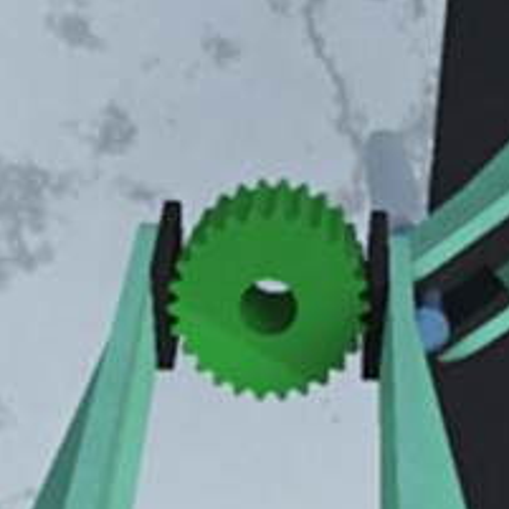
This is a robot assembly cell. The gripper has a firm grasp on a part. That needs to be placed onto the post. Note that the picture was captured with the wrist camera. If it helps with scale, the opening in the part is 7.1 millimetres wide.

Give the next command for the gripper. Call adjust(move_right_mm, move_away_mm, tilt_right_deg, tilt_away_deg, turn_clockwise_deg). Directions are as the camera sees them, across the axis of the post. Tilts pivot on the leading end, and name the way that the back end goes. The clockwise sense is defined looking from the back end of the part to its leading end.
adjust(20.2, 12.4, 0, 0, 0)
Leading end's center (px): (275, 266)
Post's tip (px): (425, 333)
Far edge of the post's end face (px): (426, 346)
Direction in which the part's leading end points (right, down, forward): [0.02, -0.34, 0.94]
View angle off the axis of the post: 20°
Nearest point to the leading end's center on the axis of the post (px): (428, 345)
